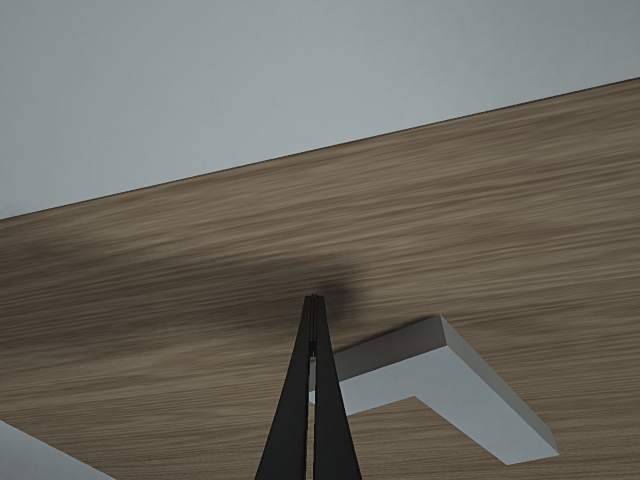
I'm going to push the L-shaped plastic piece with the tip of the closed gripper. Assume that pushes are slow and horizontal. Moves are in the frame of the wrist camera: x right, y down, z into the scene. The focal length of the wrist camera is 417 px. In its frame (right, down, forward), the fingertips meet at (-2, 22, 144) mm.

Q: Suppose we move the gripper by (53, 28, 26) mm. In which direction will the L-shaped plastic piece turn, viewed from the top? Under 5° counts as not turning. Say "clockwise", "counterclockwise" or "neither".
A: clockwise
